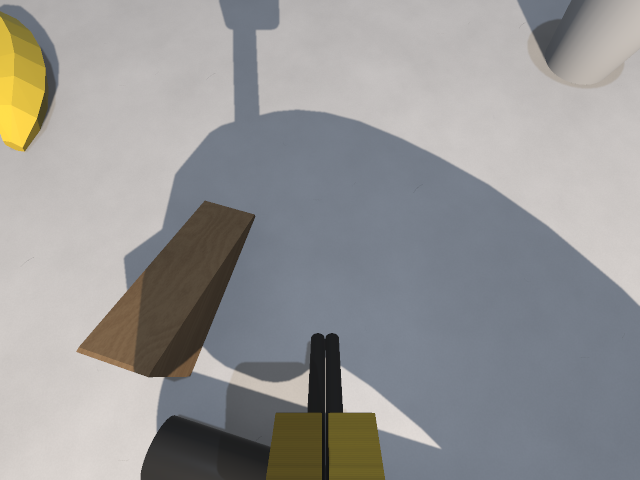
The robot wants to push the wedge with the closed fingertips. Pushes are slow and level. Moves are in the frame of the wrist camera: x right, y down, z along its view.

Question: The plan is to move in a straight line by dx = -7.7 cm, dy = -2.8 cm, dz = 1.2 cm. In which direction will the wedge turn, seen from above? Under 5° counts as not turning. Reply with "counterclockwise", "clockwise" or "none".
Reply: counterclockwise
